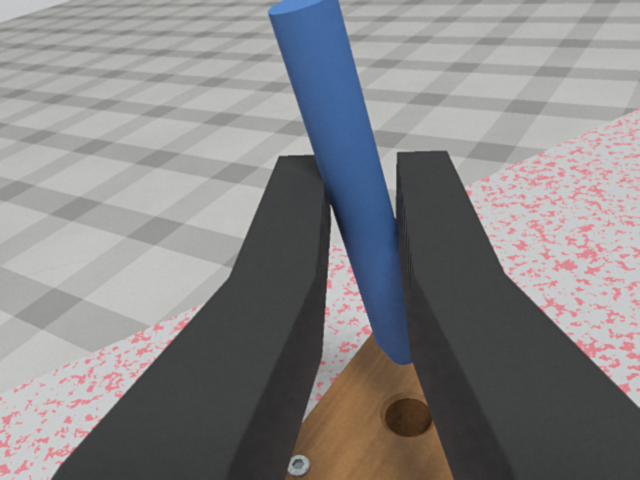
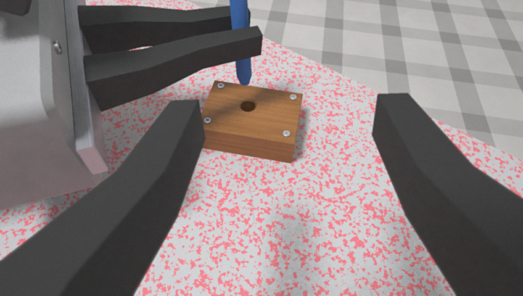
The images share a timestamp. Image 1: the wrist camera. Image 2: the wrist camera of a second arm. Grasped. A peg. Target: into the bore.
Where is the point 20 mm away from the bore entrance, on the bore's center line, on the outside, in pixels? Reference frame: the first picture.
(402, 336)
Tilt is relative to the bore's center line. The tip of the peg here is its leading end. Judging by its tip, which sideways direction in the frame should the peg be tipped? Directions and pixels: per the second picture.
Left
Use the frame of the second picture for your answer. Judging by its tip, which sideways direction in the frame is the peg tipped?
Right
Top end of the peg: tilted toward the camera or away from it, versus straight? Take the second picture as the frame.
Away
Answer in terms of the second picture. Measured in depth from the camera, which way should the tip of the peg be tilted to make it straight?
Away from the camera
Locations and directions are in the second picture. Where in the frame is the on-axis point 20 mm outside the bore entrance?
(248, 78)
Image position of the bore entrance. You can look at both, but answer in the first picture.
(408, 413)
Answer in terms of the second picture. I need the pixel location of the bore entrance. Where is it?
(247, 105)
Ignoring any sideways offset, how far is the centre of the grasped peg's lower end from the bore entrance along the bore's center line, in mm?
17.9 mm
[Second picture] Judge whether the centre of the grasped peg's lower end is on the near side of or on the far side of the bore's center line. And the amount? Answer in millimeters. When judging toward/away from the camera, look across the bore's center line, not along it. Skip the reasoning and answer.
0.9 mm to the near side
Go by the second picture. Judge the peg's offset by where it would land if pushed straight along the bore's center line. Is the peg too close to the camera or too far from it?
Too close
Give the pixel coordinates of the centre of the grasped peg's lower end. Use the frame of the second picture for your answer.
(244, 82)
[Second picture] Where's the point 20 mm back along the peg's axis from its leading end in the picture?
(242, 49)
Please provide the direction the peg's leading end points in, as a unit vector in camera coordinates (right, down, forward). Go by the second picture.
[0.03, 0.71, 0.70]
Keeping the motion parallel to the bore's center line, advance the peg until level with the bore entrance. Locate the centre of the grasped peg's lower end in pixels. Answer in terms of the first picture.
(410, 422)
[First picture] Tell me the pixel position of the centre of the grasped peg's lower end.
(405, 353)
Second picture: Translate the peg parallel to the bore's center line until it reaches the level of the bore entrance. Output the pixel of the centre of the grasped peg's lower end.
(244, 106)
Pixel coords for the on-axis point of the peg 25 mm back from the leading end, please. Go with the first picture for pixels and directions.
(370, 235)
